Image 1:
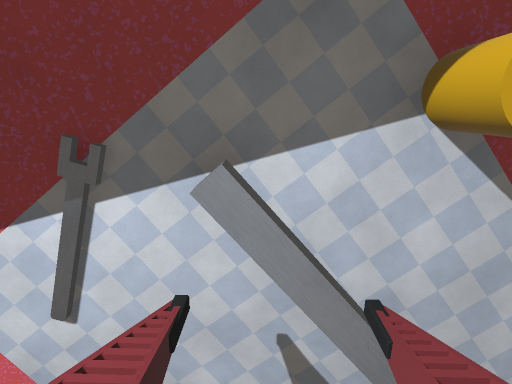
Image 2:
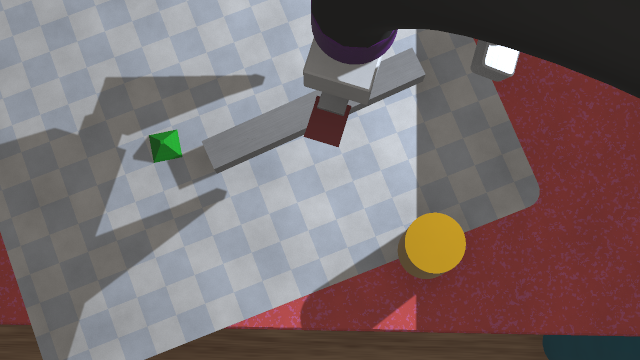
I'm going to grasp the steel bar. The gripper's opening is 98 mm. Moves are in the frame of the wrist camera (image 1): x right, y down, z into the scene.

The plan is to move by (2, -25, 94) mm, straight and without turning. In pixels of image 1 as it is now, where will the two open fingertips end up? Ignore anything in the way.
(215, 234) and (327, 236)

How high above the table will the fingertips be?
-22 mm

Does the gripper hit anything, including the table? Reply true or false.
true
